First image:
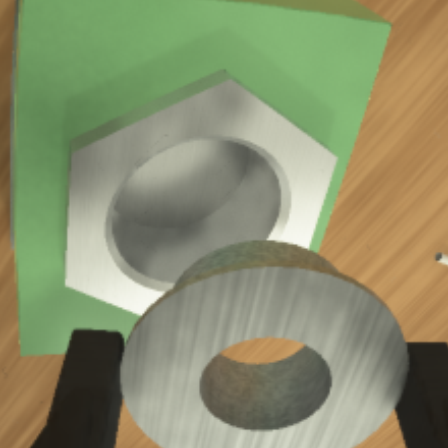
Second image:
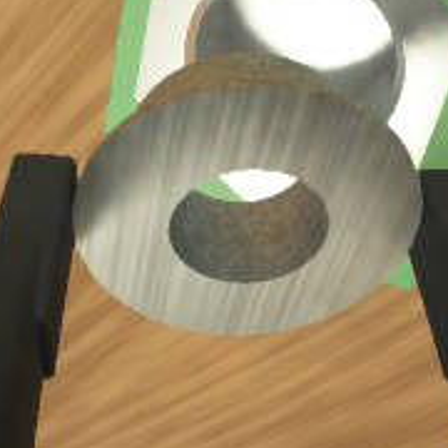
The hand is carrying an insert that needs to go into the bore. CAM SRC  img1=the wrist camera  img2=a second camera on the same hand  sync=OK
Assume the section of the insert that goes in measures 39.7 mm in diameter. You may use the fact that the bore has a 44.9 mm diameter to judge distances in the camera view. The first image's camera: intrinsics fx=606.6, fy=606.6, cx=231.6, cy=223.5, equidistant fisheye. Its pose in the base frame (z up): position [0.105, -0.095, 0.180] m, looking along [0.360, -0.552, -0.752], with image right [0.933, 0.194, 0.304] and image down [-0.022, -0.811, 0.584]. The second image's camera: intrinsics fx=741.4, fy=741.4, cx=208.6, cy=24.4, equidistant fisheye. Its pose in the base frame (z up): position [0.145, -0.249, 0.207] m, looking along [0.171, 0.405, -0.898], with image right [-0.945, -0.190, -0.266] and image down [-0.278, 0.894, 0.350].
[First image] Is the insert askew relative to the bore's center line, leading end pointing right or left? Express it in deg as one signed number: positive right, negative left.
13

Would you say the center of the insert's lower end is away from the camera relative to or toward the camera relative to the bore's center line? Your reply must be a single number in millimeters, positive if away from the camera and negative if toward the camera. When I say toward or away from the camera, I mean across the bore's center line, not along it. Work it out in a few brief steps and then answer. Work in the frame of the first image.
The first image: leading end at [259, 321], bore at [201, 221]
The second image: leading end at [242, 149], bore at [292, 67]
Let g be the gap along the axis, d the offset away from the first image's camera, and s the offset to the right in the first image
s ≈ 2.4 mm
In the first image it looks 24.0 mm out along the axis: 0.64 g + 0.77 d - 0.01 s = 24.0
In the second image it looks 16.5 mm out along the axis: 0.43 g - 0.73 d + 0.53 s = 16.5
Solving: g = 36.7 mm, d = 0.7 mm
So: 0.7

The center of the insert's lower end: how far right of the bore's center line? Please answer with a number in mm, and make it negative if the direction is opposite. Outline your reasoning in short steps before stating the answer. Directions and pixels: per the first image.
Leading end at [259, 321], bore at [201, 221]
Gap along the axis ≈ 36.5 mm
Pushed straight in, it lands at [211, 220]
Its miss has a component of 9.6 px right
Scale that way ≈ 3.97 px/mm
Offset = 9.6 / 3.97 = 2.4 mm
So: 2.4

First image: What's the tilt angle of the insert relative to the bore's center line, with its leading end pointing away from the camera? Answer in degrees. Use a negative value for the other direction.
13
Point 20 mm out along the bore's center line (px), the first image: [224, 272]
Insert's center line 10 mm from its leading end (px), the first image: [262, 352]
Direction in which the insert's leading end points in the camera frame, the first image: [-0.02, -0.49, 0.87]
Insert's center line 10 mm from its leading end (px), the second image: [245, 188]
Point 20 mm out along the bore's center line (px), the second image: [274, 109]
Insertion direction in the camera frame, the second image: [0.27, -0.35, 0.90]
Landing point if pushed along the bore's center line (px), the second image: [280, 65]
